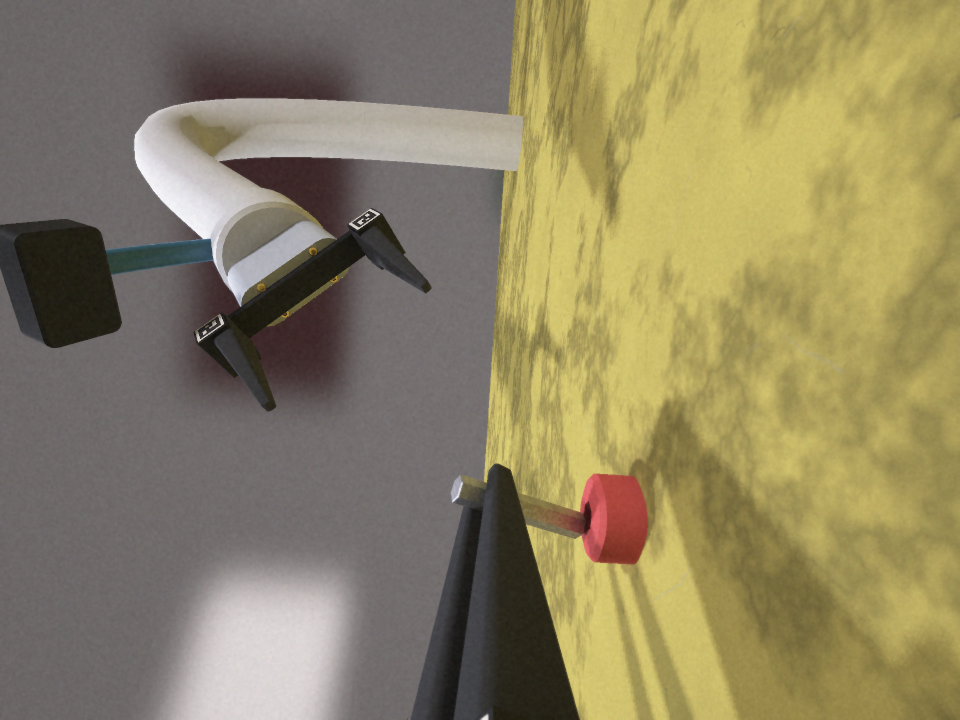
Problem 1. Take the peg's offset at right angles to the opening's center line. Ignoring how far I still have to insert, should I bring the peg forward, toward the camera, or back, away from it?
I should bring it forward.
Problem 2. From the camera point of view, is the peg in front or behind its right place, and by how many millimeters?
Behind, 3.7 mm
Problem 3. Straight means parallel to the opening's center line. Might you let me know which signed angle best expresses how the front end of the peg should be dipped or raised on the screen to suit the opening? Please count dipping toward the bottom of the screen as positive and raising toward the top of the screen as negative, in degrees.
-11.5°
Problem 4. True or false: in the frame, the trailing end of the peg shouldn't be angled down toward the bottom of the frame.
False
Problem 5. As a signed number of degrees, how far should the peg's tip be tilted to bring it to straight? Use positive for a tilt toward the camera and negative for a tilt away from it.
+18.9°
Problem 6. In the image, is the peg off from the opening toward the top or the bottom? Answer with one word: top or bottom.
bottom
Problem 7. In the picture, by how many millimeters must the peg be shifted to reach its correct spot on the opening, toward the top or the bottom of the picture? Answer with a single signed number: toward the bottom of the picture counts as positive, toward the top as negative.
-2.8 mm
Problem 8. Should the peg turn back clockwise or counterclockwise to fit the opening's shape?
clockwise
